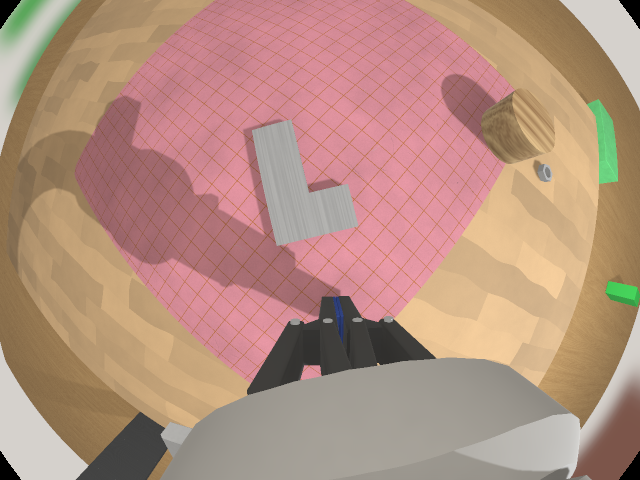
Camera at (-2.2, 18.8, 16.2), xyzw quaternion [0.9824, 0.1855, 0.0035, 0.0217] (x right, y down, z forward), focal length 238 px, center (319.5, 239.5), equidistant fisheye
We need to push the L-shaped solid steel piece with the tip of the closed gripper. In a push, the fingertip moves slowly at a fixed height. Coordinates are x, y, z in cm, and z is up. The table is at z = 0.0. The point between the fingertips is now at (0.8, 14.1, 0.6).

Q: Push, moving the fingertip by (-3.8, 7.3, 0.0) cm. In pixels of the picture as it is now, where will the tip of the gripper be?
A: (323, 188)

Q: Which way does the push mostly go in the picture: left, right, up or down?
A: up

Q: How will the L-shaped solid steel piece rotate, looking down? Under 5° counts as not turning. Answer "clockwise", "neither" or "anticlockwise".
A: anticlockwise
